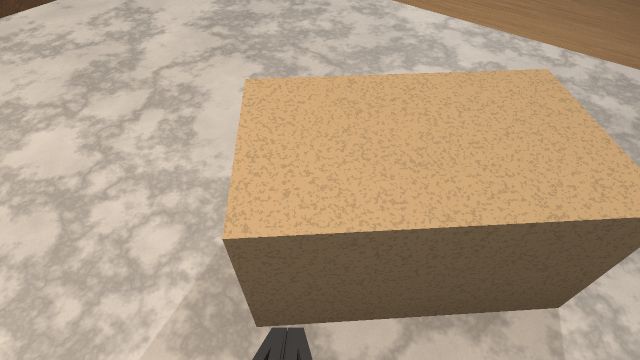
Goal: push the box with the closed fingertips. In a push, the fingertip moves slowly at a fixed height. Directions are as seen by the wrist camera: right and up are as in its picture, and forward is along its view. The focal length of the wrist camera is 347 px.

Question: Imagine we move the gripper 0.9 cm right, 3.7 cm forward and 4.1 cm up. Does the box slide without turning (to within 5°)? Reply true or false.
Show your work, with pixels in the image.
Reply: The push goes from [288, 339] to [317, 203].
In the image, it goes mostly up.
The center of mass is at [404, 195]. Projected to the push's height, it's at [417, 153].
The push's line passes left of the center of mass.
Pushing up, left of the center of mass, turns it clockwise.
Answer: false
